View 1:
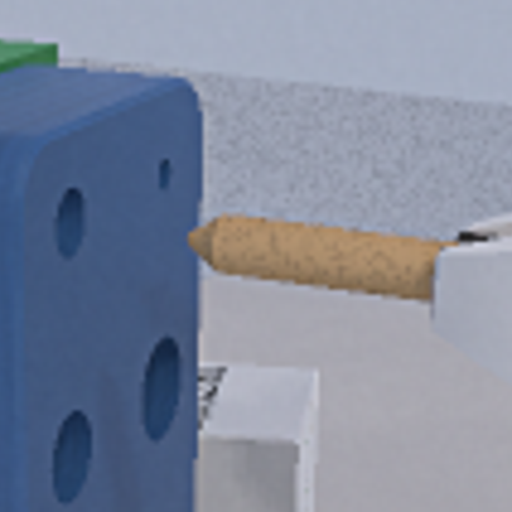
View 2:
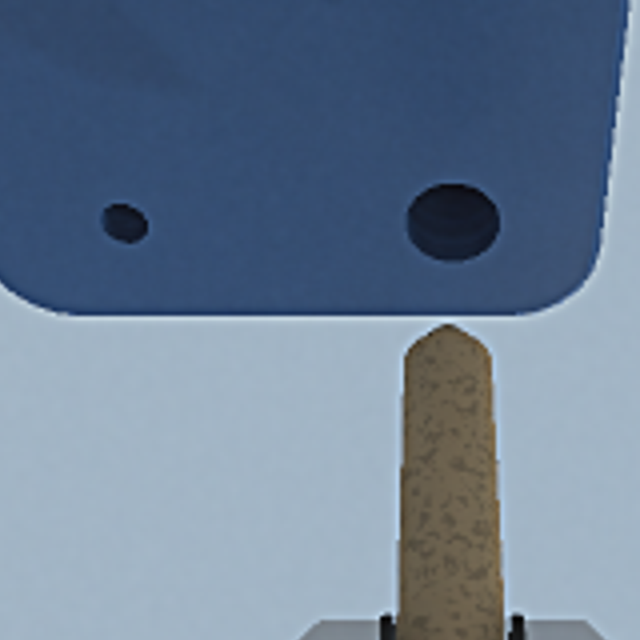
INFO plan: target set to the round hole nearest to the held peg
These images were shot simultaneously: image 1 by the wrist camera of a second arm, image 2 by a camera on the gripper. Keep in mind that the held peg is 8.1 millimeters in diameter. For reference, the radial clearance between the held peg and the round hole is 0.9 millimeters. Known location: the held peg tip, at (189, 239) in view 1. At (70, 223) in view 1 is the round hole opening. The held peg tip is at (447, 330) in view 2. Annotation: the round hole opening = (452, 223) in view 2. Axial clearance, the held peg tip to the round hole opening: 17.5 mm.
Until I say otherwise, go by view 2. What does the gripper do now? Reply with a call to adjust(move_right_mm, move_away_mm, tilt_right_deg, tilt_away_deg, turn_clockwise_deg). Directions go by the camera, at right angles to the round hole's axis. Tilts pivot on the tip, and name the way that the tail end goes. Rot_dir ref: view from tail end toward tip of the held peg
adjust(0.5, 0.5, -1, 1, 0)
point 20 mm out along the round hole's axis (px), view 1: (205, 238)
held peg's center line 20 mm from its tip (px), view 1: (329, 257)
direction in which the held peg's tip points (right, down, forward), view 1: [-0.93, -0.17, 0.33]
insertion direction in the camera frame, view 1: [-0.93, -0.15, 0.32]
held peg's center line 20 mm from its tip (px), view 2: (449, 487)
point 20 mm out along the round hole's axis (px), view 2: (452, 351)
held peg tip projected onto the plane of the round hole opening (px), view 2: (447, 220)
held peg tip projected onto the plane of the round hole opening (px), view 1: (72, 225)
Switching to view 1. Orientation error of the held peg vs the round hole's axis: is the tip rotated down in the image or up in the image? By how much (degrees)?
1° up
